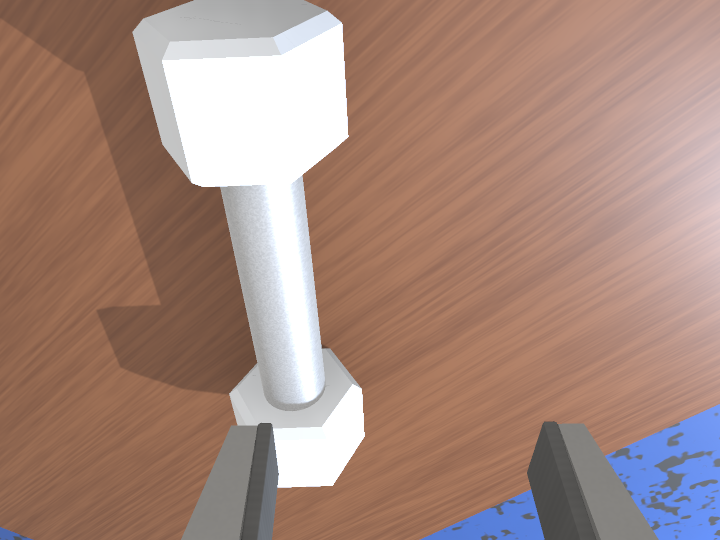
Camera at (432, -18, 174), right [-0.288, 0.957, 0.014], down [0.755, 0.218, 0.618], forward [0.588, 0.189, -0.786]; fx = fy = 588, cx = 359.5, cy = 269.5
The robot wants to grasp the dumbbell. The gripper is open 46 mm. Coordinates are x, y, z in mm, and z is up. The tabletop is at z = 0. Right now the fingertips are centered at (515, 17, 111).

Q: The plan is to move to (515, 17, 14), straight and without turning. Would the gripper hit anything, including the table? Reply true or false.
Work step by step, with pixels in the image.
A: Path of the gripper's tip: (405, 447) to (381, 177)
Height above the table: 111 mm to 14 mm
After 79 mm, a finger hits the dumbbell at (284, 227).
Answer: true

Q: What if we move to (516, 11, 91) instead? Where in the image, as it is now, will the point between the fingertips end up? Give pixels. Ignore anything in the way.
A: (369, 362)

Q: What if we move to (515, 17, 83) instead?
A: (395, 336)

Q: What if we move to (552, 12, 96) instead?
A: (328, 480)

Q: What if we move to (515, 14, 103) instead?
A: (391, 407)

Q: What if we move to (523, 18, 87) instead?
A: (393, 376)

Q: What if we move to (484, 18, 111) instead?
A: (487, 328)
